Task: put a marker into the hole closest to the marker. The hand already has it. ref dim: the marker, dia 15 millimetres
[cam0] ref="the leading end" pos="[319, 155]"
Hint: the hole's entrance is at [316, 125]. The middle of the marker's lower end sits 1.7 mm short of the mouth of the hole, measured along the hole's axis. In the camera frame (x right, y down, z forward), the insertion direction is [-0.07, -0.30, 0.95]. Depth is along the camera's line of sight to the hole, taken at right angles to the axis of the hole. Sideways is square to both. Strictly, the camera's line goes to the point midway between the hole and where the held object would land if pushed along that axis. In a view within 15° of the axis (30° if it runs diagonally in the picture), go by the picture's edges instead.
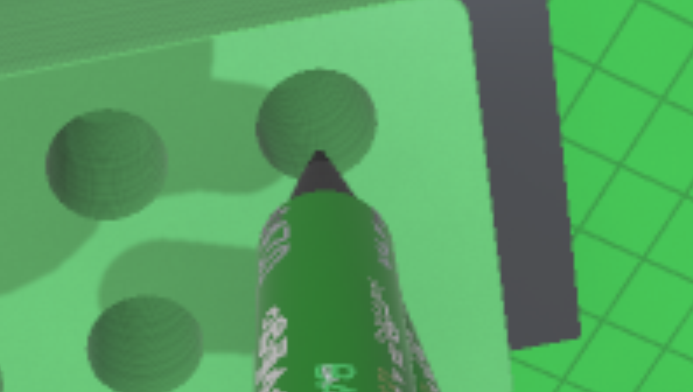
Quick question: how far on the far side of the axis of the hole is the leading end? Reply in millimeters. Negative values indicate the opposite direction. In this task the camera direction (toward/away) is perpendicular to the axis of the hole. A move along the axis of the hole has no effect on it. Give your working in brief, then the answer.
Leading end at [319, 155], hole at [316, 125]
Gap along the axis ≈ 1.7 mm
Pushed straight in, it lands at [317, 149]
Its miss has a component of 22.4 px further from the camera
Scale that way ≈ 7.12 px/mm
Offset = 22.4 / 7.12 = 3.1 mm
So: 3.1

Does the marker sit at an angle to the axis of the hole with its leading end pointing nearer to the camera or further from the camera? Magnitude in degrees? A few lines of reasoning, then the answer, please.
If it were straight, the marker would be seen about 27° from end-on
It's seen about 25° from end-on
Its tail end leans 27 - 25 = 2° nearer to the camera, so its leading end points further from the camera
So: 2° further

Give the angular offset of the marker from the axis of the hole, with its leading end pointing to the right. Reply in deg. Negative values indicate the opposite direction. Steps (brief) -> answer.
Leading end at [319, 155]
30 mm back along its center line: [326, 274]
If it were straight, that would be at [364, 276]
The difference has a component of 34.7 px to the left
At about 9.37 px/mm, that's 34.7 / 9.37 = 3.7 mm
Its tail end leans asin(3.7 / 30) = 7° that way, so its leading end points to the right
So: 7
